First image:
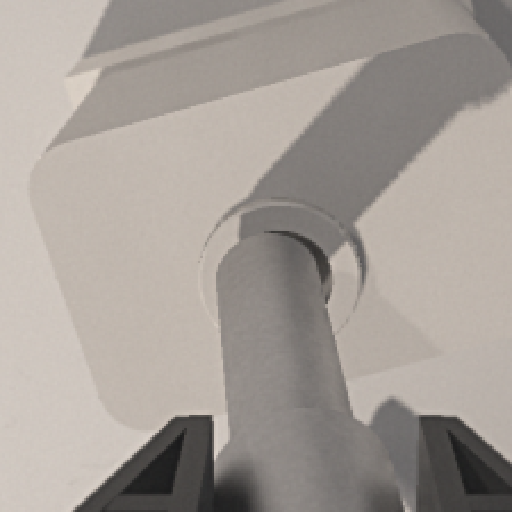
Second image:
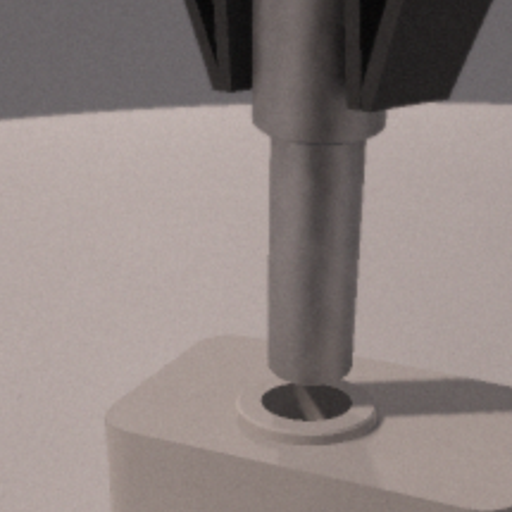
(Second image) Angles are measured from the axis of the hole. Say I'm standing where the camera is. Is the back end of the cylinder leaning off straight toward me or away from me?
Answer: Toward
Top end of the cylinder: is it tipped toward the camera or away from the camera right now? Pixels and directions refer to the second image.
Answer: toward
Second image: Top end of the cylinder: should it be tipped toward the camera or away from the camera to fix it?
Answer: away
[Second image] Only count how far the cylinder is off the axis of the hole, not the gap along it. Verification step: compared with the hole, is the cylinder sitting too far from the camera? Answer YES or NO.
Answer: YES
